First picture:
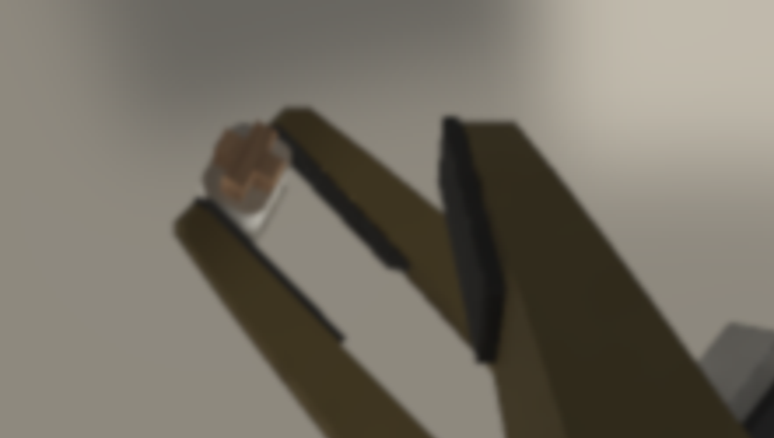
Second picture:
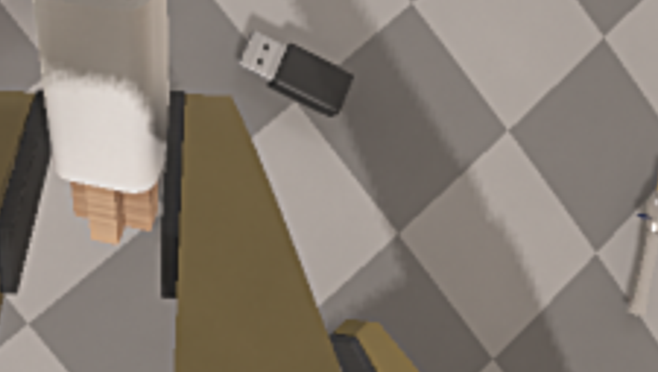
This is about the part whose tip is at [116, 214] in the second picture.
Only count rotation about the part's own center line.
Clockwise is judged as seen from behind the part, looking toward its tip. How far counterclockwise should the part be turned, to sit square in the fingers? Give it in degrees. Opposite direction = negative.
14

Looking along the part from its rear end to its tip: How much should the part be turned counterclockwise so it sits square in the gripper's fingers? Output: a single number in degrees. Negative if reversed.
14

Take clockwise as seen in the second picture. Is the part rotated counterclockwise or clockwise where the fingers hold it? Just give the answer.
Clockwise

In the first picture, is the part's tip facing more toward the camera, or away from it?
Toward

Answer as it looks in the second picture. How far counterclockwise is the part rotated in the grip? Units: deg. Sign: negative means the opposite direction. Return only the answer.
-14
